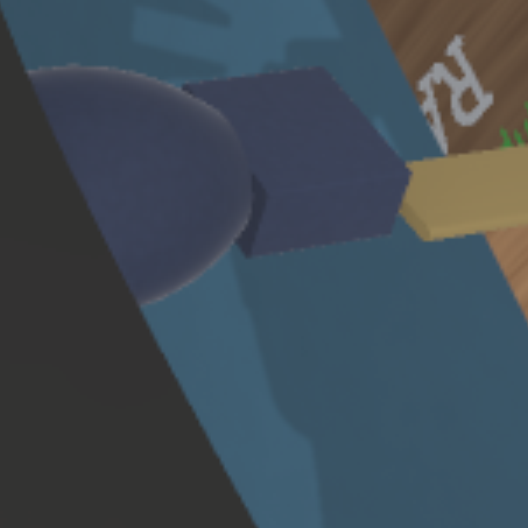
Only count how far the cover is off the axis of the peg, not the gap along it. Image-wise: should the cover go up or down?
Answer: Down
